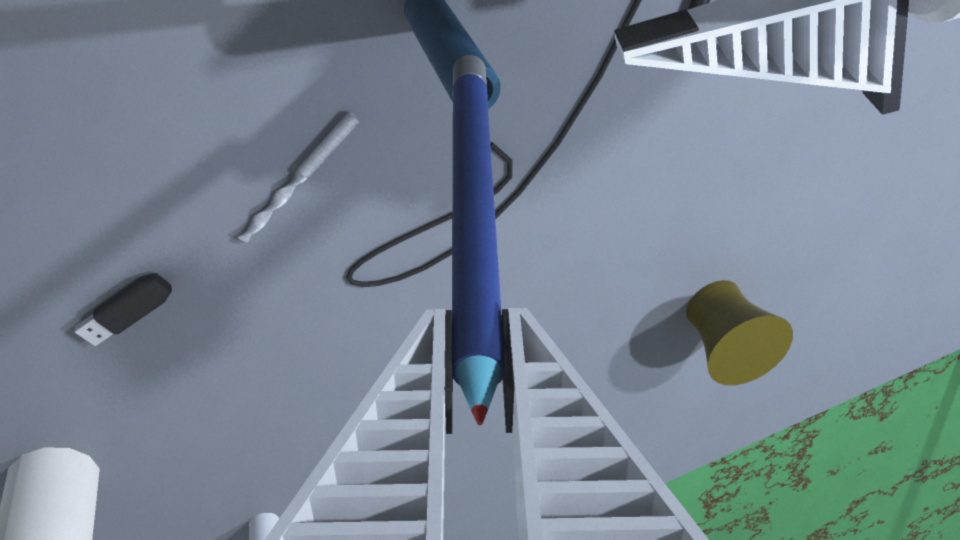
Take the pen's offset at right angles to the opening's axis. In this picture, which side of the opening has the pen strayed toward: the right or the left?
It has strayed toward the left.

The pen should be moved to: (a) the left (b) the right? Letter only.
b

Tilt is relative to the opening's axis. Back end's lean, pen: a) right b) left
b

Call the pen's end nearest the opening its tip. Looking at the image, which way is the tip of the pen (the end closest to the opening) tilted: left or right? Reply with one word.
right

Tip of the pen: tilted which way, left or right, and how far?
14° to the right

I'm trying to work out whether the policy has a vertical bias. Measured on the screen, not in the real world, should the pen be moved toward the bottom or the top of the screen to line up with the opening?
Bottom
